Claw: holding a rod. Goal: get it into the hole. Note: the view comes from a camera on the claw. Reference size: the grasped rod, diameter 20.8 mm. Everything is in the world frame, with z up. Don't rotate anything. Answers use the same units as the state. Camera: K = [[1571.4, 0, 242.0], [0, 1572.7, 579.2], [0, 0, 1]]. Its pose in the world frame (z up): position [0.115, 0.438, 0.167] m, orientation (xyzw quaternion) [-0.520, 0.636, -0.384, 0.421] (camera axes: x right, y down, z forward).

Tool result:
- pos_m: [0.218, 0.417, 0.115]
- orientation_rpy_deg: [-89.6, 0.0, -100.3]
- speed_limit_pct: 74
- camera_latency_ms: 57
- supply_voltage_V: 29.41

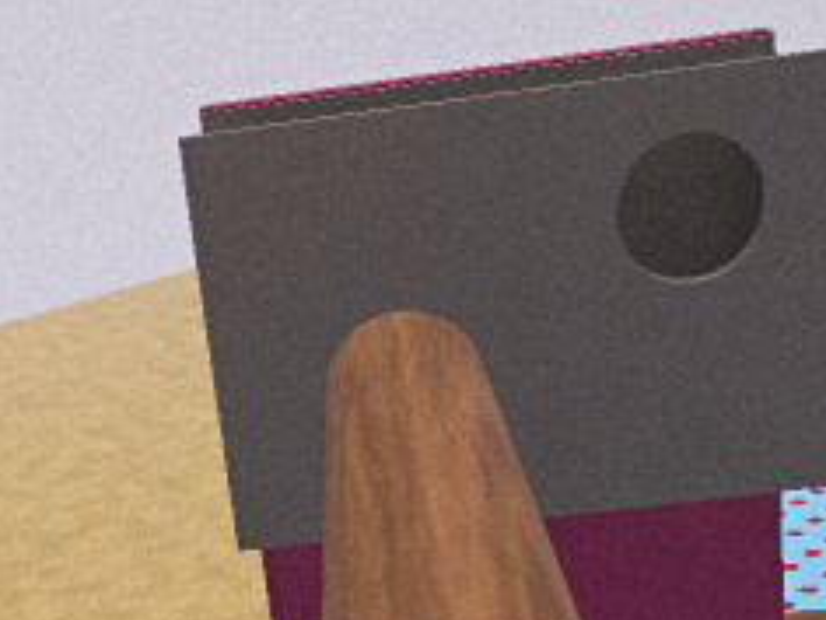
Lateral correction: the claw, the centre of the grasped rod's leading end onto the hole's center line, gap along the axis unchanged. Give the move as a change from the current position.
[-0.007, -0.042, 0.014]

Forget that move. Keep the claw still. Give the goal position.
[0.218, 0.417, 0.115]
